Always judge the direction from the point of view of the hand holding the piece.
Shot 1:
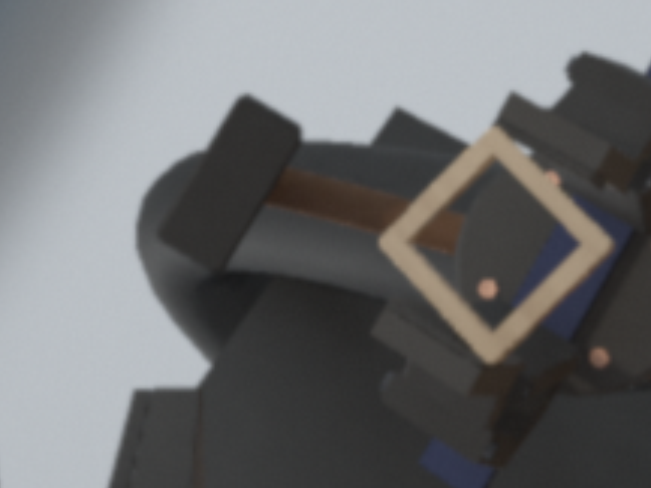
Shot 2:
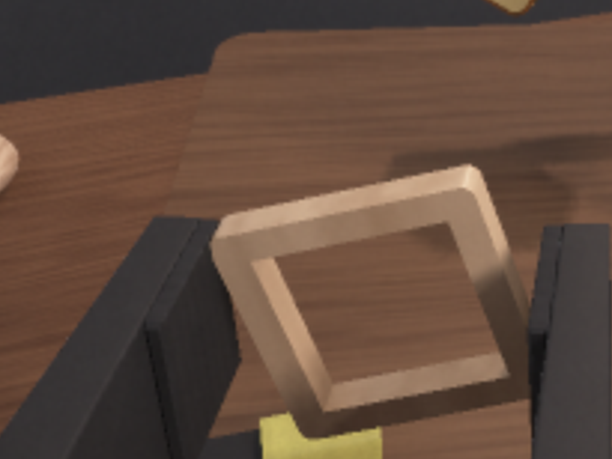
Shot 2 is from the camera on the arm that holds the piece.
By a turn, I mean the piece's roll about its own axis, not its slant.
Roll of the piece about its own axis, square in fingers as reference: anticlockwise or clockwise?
Anticlockwise
